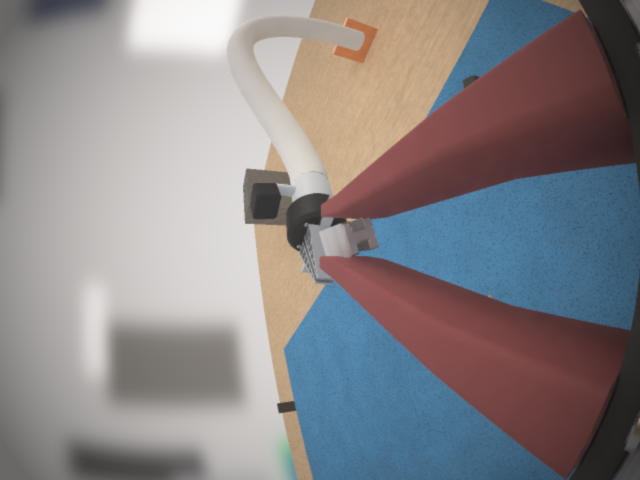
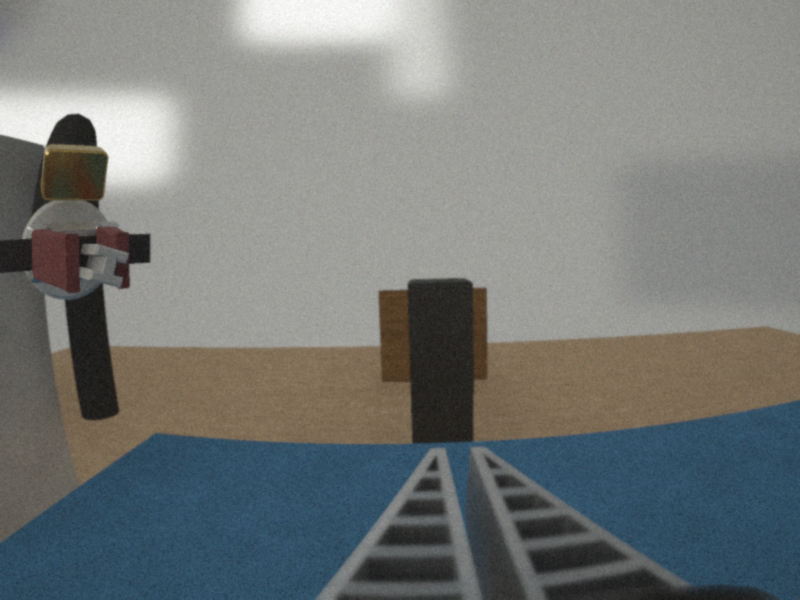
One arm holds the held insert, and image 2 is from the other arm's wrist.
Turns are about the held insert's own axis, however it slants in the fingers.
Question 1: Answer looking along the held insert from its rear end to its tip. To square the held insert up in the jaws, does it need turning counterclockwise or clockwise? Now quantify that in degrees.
Clockwise, 17°

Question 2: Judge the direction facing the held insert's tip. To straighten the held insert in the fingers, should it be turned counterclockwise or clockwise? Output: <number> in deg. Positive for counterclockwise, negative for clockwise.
17

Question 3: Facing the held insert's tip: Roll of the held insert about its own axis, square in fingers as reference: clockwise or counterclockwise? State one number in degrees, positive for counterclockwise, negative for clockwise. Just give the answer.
-17
